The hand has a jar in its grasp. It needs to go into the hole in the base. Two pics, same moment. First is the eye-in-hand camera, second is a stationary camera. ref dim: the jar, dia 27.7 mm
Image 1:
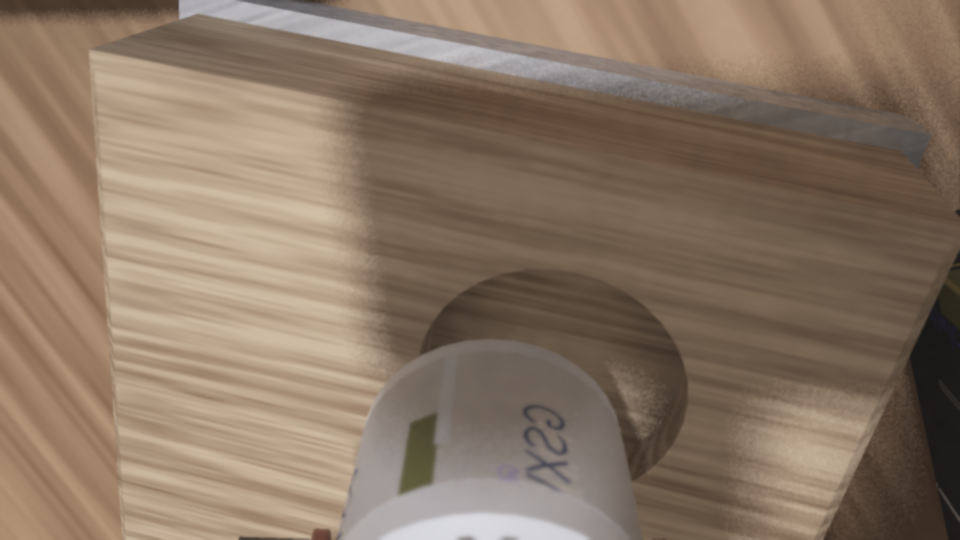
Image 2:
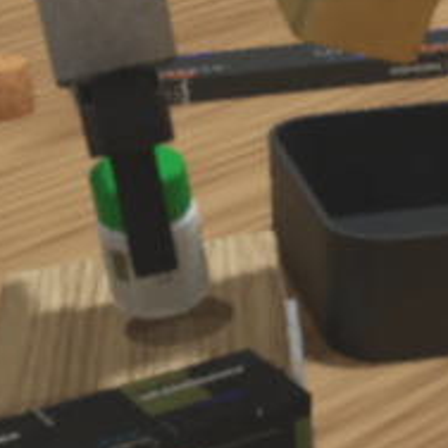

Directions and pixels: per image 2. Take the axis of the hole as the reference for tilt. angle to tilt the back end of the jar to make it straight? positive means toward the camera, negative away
-9°
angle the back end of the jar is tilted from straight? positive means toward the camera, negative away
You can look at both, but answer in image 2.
+9°
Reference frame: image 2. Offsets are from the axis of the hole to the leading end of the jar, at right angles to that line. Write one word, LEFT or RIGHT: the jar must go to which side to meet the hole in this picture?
RIGHT
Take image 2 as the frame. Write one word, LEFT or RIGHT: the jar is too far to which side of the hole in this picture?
LEFT
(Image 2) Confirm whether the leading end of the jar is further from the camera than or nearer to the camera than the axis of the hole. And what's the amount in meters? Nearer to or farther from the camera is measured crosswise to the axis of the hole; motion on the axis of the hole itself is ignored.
0.0053 m further
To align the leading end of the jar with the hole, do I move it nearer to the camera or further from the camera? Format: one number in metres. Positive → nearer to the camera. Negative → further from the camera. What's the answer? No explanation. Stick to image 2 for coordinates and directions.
0.0053
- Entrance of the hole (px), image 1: (548, 391)
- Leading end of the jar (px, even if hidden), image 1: (492, 438)
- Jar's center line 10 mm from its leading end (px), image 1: (490, 500)
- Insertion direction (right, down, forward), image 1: [0.19, -0.43, 0.88]
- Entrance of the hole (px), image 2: (179, 320)
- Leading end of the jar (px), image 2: (163, 295)
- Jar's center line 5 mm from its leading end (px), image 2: (159, 280)
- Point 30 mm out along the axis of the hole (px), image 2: (158, 222)
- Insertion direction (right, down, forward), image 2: [0.16, 0.89, 0.42]
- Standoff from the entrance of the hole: 0.0063 m
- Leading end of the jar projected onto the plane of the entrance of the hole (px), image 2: (167, 315)
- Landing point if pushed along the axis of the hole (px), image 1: (500, 405)
